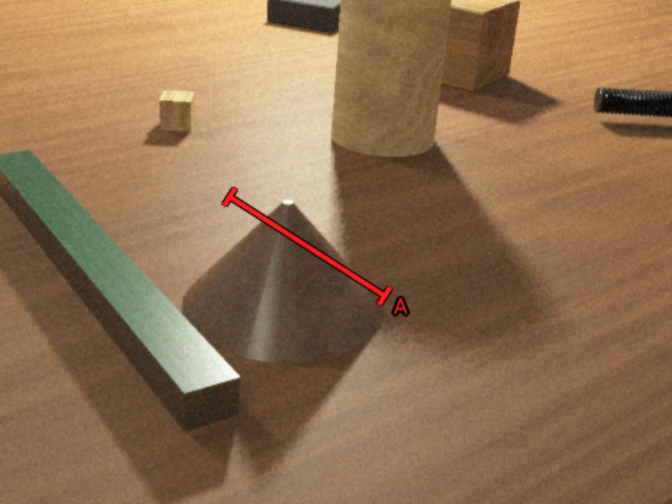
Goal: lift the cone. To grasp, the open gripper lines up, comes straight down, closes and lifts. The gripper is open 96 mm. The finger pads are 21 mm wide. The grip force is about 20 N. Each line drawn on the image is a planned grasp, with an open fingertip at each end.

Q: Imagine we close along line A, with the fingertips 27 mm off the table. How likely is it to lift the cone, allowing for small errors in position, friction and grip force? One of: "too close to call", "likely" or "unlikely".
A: unlikely
